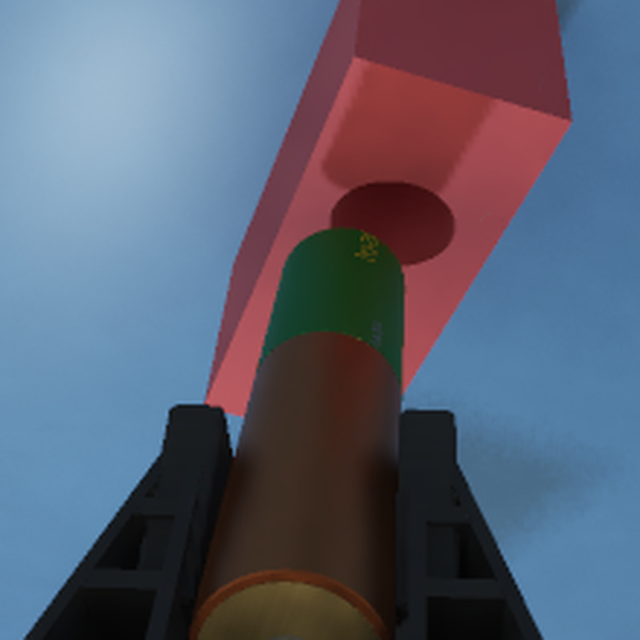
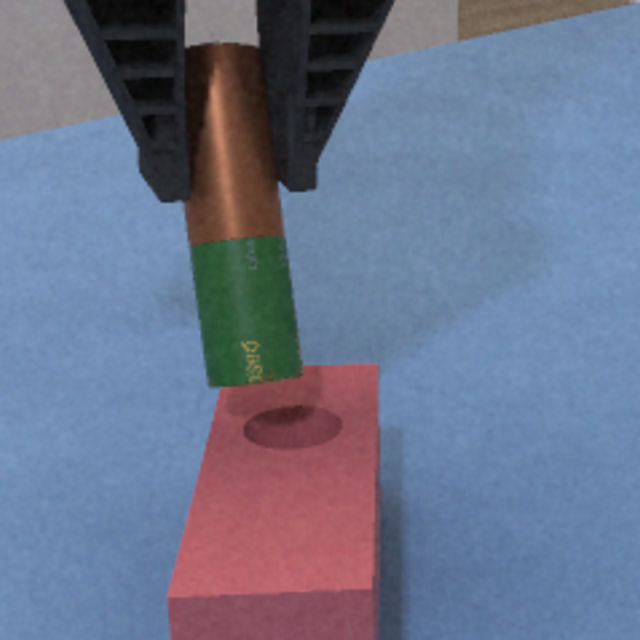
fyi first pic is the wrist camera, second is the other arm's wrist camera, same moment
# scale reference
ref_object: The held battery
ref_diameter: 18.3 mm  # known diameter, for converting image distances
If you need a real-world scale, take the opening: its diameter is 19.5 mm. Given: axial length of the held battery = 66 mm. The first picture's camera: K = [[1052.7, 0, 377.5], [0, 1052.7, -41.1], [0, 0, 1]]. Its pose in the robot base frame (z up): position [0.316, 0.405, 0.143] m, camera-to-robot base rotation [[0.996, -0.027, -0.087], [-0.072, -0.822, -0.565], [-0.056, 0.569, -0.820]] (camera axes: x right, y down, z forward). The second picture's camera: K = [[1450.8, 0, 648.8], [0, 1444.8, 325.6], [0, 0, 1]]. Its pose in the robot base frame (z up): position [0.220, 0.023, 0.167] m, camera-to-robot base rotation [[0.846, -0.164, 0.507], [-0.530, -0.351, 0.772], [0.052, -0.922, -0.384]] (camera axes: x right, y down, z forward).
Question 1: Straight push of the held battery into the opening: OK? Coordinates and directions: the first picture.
Not yet. Tilt the held battery's rear end 23° farther from the camera, pivoting on its tip. Shift the held battery 6.8 mm right and 0.7 mm closer to the camera. Then slide it straight in.
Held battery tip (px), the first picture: (342, 284)
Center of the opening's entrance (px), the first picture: (392, 225)
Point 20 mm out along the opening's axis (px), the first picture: (386, 336)
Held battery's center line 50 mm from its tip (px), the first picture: (307, 535)
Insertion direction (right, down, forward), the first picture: [0.06, -0.57, 0.82]
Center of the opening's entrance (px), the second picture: (293, 427)
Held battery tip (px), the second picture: (256, 382)
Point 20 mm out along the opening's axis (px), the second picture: (288, 335)
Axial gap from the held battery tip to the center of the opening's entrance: 11.2 mm
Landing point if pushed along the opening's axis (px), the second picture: (259, 433)
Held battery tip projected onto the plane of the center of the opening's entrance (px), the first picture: (348, 224)
